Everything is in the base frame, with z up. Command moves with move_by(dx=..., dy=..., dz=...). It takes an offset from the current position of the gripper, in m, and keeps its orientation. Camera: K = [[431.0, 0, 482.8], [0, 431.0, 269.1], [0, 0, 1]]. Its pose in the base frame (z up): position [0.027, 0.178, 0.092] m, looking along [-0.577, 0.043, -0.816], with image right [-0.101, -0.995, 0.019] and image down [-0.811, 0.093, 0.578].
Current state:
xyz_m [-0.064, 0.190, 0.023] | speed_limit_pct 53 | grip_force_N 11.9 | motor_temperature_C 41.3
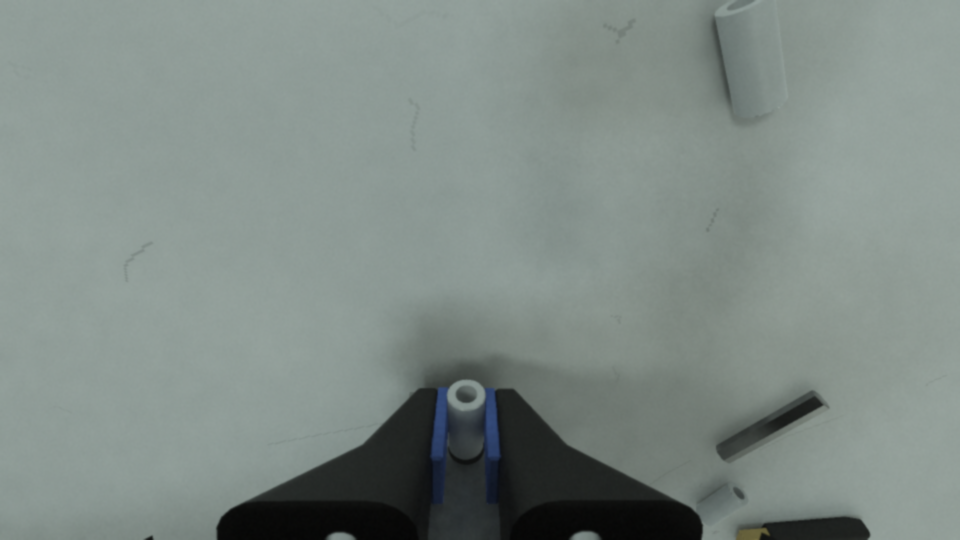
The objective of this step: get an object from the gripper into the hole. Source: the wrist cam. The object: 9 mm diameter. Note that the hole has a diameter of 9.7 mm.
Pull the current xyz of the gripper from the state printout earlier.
[-0.064, 0.190, 0.023]
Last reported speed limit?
53%
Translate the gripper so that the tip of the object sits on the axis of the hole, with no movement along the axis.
move_by(dx=0.000, dy=0.000, dz=0.000)
